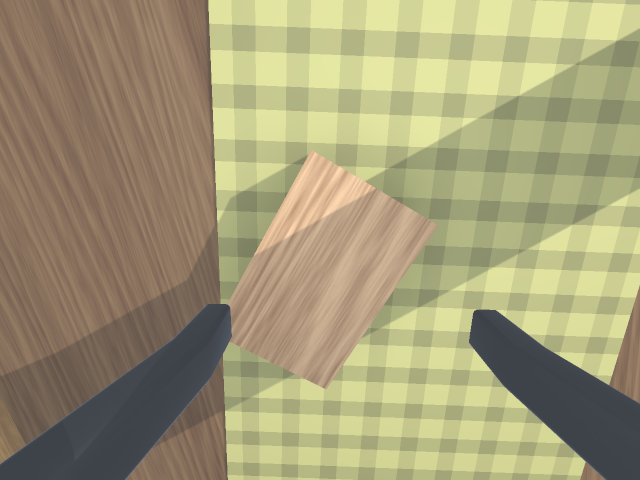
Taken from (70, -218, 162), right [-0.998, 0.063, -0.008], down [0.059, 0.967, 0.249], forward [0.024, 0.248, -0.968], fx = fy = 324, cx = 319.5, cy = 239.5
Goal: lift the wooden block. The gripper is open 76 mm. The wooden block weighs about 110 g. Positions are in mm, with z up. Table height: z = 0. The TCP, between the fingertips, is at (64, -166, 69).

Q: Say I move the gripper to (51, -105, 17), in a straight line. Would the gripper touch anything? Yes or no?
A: Yes
